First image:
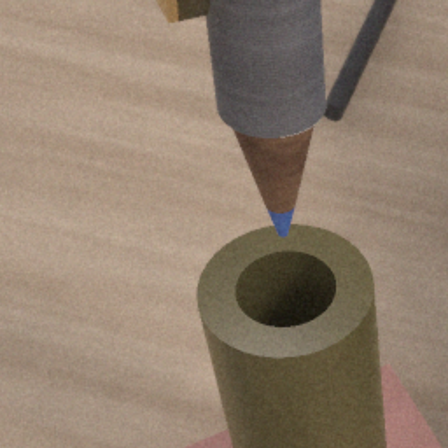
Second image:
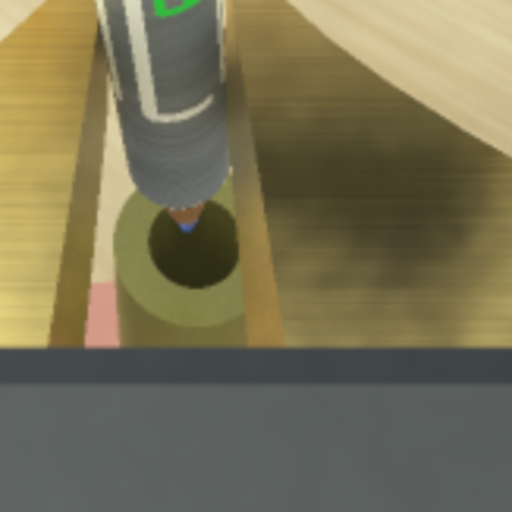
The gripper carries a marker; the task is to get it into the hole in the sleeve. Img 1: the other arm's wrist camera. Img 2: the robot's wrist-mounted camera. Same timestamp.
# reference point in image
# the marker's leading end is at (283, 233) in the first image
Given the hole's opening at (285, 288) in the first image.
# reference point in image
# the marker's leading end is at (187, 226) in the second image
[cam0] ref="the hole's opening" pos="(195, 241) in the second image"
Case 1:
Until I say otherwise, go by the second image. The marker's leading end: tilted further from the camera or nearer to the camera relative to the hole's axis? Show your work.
If it were straight, the marker would be seen about 28° from end-on
It's seen about 23° from end-on
Its upper end leans 28 - 23 = 5° nearer to the camera, so its leading end points further from the camera
Final answer: Further

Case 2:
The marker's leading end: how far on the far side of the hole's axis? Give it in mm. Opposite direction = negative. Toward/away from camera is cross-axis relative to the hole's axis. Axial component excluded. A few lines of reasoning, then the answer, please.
The second image: leading end at (187, 226), hole at (195, 241)
The first image: leading end at (283, 233), hole at (285, 288)
Let g be the gap along the axis, d the offset away from the second image's camera, and s the offset to the right in the second image
s ≈ -1.0 mm
In the second image it looks 1.5 mm out along the axis: 0.46 g + 0.89 d + 0.01 s = 1.5
In the first image it looks 6.3 mm out along the axis: 0.66 g - 0.74 d - 0.1 s = 6.3
Solving: g = 7.2 mm, d = -2.0 mm
Final answer: -2.0

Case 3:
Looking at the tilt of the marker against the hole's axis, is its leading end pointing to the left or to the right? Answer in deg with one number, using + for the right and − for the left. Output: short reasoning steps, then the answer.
Leading end at (187, 226)
30 mm back along its center line: (171, 100)
If it were straight, that would be at (191, 77)
The difference has a component of 18.8 px to the left
At about 9.68 px/mm, that's 18.8 / 9.68 = 1.9 mm
Its upper end leans asin(1.9 / 30) = 4° that way, so its leading end points to the right
Final answer: 4

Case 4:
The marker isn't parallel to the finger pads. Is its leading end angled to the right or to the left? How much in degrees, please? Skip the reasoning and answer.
Right, 4 degrees

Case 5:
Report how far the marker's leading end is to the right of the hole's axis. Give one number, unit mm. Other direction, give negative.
-1.0

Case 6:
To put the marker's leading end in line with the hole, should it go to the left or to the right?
Right
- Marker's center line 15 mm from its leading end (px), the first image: (273, 127)
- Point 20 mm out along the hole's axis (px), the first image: (266, 166)
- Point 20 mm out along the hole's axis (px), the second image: (198, 153)
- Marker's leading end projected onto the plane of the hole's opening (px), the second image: (187, 256)
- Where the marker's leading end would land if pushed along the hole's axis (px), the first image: (289, 274)

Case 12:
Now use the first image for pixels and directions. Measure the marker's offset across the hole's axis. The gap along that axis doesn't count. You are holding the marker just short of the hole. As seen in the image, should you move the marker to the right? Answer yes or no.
No

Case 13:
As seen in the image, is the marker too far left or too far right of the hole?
Too far right

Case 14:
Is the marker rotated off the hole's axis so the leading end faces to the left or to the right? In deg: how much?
Left, 3 degrees

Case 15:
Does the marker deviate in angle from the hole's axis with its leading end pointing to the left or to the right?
Left
